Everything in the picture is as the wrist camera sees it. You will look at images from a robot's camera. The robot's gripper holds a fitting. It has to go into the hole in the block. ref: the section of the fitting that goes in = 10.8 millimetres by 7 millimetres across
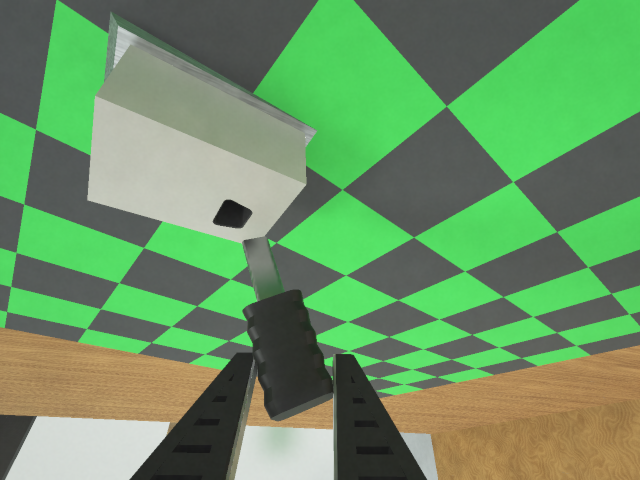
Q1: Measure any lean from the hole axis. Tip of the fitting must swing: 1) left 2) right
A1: 2
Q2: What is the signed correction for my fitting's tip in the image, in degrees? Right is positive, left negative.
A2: 17°
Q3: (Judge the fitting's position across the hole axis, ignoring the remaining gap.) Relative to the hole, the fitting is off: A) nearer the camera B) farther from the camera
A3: B
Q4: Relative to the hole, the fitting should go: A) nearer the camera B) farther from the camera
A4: A
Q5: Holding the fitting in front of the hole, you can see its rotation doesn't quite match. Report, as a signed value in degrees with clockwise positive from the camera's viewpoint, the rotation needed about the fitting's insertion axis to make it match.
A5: +35 degrees
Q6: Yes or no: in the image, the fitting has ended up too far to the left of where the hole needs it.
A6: No
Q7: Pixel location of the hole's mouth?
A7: (233, 216)
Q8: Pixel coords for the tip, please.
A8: (257, 246)
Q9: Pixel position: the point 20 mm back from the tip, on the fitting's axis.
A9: (276, 310)
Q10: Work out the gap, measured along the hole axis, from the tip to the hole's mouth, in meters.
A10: 0.0057
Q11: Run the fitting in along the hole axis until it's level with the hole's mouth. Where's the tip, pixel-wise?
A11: (258, 230)
